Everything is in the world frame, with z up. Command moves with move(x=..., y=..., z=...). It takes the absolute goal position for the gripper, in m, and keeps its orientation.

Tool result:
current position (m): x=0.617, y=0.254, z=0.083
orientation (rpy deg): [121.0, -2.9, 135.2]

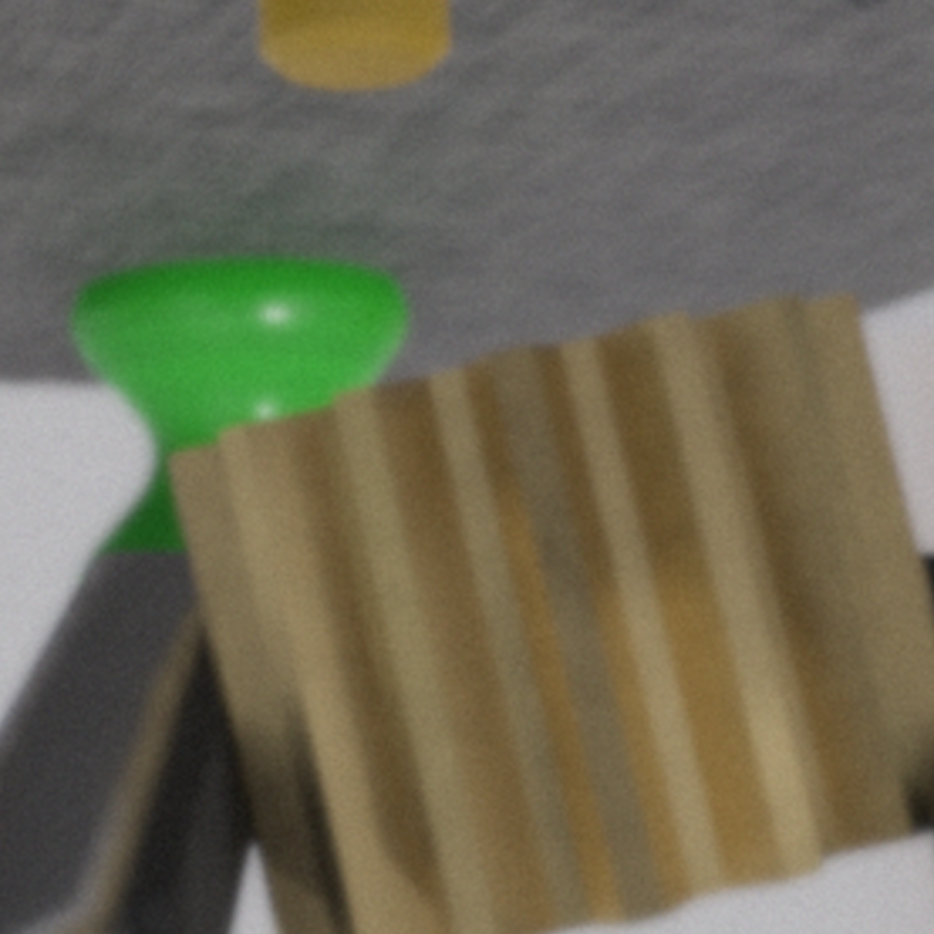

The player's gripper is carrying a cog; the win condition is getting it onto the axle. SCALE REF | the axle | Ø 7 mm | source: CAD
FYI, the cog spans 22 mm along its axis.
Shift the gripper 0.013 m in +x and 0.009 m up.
move(x=0.630, y=0.254, z=0.092)
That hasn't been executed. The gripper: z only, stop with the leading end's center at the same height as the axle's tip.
move(x=0.617, y=0.254, z=0.074)
